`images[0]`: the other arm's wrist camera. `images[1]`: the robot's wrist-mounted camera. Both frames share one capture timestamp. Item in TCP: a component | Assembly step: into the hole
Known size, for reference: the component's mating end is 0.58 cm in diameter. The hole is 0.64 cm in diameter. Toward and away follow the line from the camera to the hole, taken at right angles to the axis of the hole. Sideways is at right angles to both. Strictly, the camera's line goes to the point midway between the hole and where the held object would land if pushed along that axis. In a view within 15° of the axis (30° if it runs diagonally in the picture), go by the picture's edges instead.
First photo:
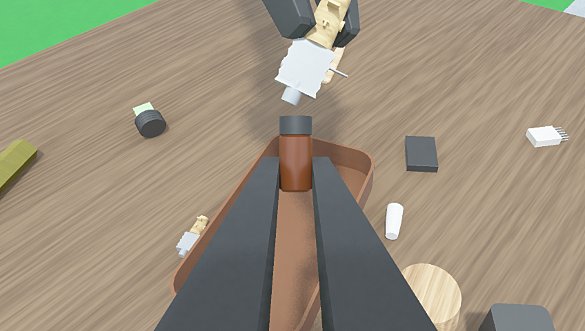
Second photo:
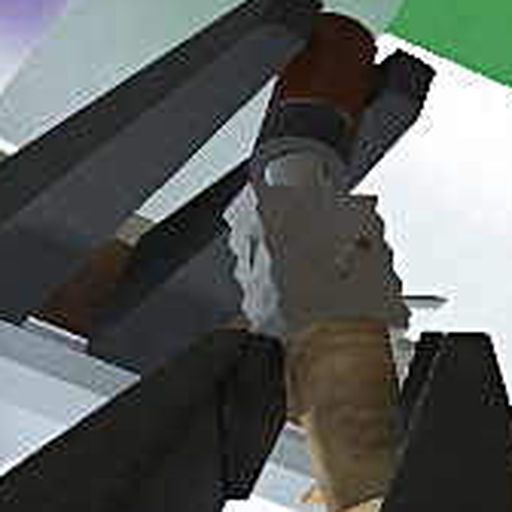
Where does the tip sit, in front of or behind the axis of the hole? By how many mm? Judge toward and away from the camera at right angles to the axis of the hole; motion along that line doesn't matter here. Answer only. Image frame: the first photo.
Behind, 4.9 mm
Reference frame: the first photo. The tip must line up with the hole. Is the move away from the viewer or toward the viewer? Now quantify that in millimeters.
Toward, 4.9 mm
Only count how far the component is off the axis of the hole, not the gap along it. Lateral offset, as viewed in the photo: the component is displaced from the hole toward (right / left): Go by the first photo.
Left
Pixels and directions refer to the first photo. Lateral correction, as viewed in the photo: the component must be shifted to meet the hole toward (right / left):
Right
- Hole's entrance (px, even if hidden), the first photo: (295, 116)
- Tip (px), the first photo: (288, 102)
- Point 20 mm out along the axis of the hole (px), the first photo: (295, 54)
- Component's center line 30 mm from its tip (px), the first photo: (327, 20)
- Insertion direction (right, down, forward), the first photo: [0.00, 1.00, 0.03]
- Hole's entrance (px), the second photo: (298, 172)
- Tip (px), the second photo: (293, 167)
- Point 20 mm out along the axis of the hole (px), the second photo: (260, 308)
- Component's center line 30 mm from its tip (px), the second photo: (356, 424)
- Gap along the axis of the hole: 5.0 mm
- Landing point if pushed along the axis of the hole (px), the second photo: (302, 136)
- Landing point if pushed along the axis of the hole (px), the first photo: (288, 117)
